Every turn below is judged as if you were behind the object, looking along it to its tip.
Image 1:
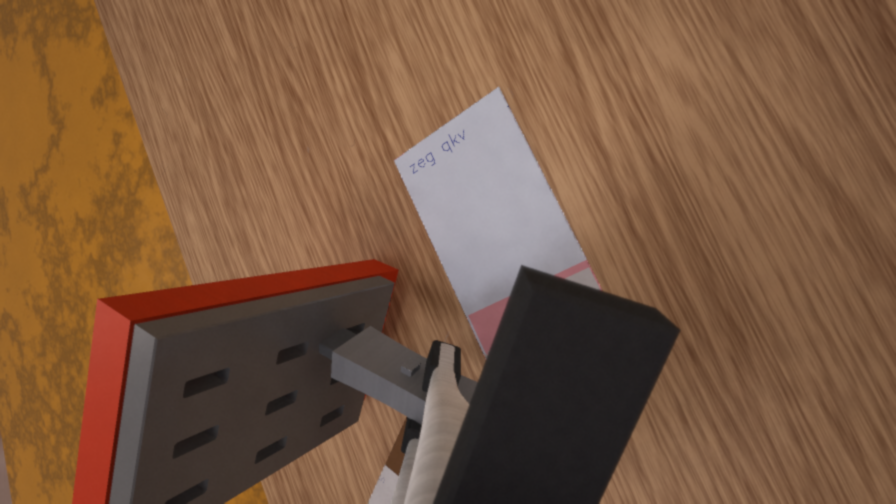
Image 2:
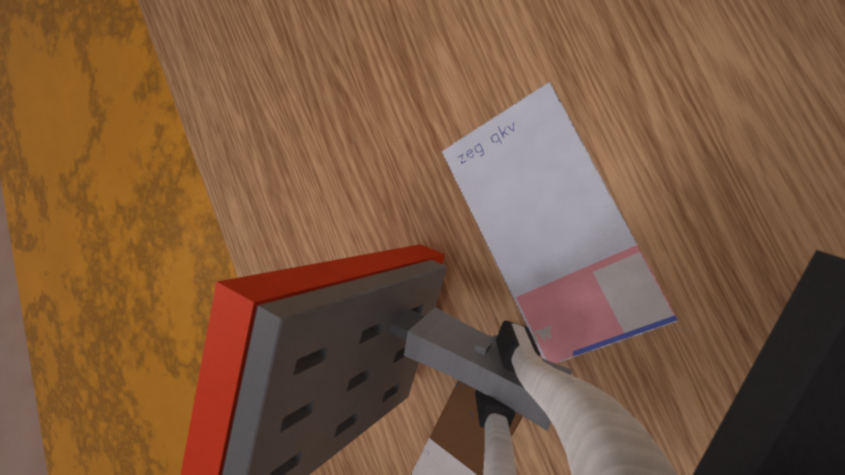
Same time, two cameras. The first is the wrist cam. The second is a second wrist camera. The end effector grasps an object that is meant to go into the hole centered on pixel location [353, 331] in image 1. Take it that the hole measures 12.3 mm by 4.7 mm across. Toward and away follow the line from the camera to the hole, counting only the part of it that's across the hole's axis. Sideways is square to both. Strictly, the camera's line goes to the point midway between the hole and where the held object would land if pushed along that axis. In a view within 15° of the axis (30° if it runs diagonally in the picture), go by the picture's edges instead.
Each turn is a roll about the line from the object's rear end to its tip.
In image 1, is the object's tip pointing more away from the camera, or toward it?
Away
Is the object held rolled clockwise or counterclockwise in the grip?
Counterclockwise
